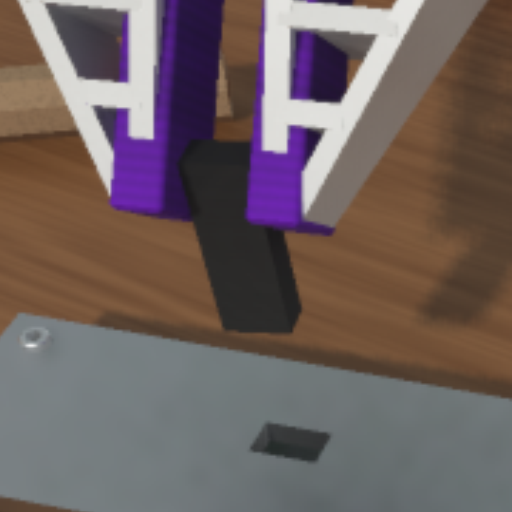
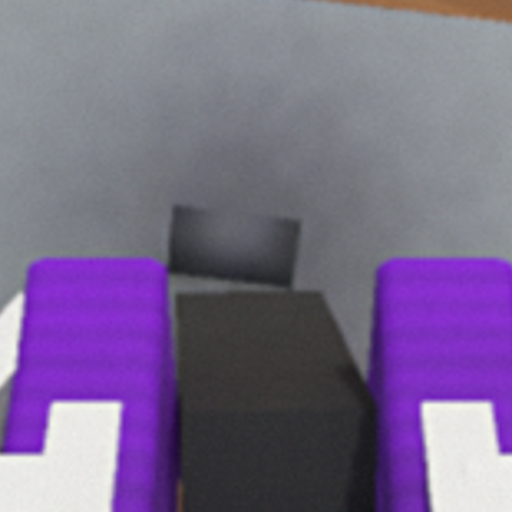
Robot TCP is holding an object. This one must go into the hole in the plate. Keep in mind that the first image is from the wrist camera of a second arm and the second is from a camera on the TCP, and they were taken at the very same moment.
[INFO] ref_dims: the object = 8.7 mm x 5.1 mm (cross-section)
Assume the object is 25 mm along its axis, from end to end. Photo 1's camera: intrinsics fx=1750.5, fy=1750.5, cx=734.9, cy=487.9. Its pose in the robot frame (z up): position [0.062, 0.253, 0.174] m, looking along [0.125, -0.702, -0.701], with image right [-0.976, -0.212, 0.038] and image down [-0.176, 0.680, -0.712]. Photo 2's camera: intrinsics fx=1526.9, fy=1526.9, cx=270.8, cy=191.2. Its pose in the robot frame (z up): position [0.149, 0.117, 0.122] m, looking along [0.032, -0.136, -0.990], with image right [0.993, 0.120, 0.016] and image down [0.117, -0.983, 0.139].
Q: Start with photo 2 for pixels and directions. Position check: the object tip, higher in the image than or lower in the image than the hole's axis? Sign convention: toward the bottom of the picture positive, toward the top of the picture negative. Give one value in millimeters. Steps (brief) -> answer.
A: Tip at [248, 332], hole at [232, 251]
Gap along the axis ≈ 19.7 mm
Pushed straight in, it lands at [248, 270]
Its miss has a component of 19.0 px toward the bottom of the picture
Scale that way ≈ 13.48 px/mm
Offset = 19.0 / 13.48 = 1.4 mm
Answer: +1.4
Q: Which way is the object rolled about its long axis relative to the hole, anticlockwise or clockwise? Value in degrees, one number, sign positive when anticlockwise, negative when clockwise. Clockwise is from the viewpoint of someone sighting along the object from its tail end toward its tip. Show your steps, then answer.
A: Across its tip, its midline runs from [176, 333] to [320, 331]
Matched to the hole, that would run from [176, 325] to [319, 339]
So it's rolled about 7° anticlockwise
Answer: +7
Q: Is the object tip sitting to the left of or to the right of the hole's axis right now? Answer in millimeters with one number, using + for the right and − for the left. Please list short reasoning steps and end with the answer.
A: Tip at [248, 332], hole at [232, 251]
Gap along the axis ≈ 19.7 mm
Pushed straight in, it lands at [248, 270]
Its miss has a component of 15.4 px to the right
Scale that way ≈ 13.7 px/mm
Offset = 15.4 / 13.7 = 1.1 mm
Answer: +1.1
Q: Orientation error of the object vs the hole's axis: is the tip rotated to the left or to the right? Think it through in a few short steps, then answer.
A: Tip at [248, 332]
20 mm back along its center line: [272, 432]
If it were straight, that would be at [248, 430]
The difference has a component of 23.9 px to the right
At about 21.11 px/mm, that's 23.9 / 21.11 = 1.1 mm
Its tail end leans asin(1.1 / 20) = 3° that way, so its tip points to the left
Answer: Left
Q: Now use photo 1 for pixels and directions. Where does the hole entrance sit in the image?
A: [290, 442]
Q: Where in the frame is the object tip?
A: [263, 320]
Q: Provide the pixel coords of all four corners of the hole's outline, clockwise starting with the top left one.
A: [266, 422], [332, 434], [315, 463], [248, 450]
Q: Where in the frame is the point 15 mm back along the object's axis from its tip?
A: [237, 222]
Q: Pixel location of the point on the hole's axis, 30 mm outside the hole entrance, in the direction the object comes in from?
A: [256, 262]
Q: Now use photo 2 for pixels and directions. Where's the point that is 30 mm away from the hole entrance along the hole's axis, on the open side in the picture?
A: [227, 351]
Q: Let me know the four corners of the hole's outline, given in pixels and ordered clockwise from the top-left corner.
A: [172, 204], [301, 220], [292, 298], [163, 283]
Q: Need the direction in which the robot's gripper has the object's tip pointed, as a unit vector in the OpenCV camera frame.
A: [-0.07, -0.15, 0.99]
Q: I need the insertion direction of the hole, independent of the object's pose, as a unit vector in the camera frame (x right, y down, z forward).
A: [-0.02, -0.14, 0.99]
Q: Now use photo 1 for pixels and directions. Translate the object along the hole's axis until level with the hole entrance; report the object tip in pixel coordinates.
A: [285, 434]
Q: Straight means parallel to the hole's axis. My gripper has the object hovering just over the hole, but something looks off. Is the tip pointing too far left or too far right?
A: Too far right.
